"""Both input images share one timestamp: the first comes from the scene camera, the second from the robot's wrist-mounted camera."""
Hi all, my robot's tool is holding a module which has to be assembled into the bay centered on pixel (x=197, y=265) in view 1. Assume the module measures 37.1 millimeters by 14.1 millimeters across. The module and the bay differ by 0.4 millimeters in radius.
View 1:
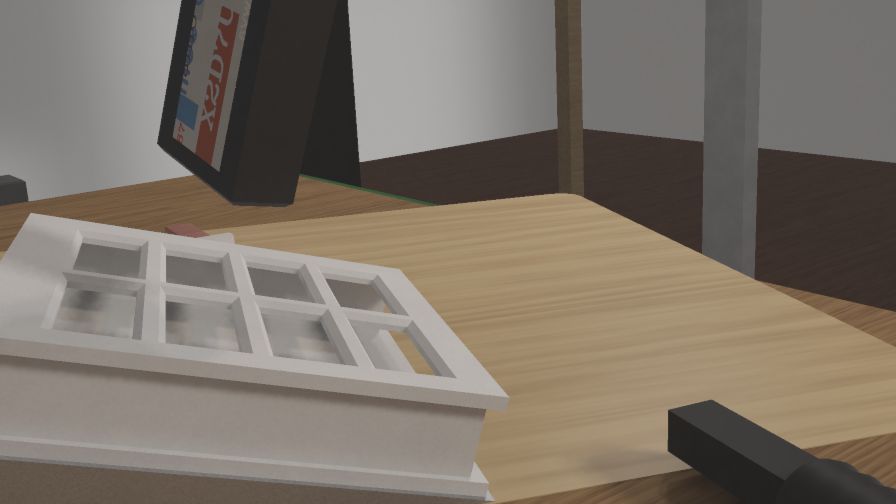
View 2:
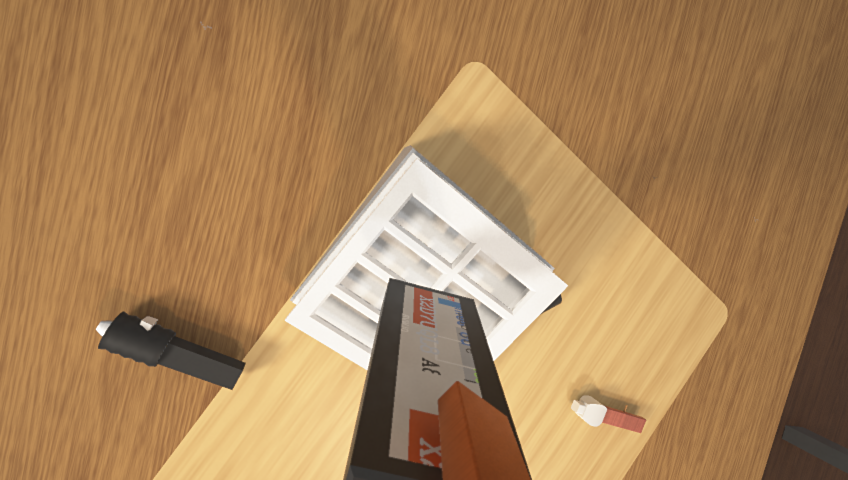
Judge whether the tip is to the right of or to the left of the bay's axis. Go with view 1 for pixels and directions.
right

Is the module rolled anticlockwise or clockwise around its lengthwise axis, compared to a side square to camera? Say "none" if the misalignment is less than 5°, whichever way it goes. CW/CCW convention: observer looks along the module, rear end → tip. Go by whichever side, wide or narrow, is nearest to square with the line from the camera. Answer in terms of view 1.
anticlockwise

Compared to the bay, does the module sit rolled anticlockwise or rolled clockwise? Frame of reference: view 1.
anticlockwise

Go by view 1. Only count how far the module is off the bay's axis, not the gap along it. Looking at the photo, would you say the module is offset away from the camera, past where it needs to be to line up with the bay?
No

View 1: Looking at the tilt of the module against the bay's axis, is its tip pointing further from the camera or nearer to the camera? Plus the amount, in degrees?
further, 7°

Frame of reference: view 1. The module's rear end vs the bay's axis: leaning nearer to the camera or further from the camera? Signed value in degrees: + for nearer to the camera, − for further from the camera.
+7
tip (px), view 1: [221, 177]
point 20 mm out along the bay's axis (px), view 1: [210, 188]
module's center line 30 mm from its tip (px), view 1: [247, 40]
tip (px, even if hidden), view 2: [427, 302]
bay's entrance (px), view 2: [470, 311]
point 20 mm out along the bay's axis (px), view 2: [479, 333]
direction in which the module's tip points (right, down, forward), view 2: [-0.01, -0.26, 0.96]
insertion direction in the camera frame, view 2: [-0.11, -0.33, 0.94]
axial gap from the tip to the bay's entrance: 28 mm
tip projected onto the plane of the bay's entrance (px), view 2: [420, 274]
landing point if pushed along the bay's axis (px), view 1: [199, 304]
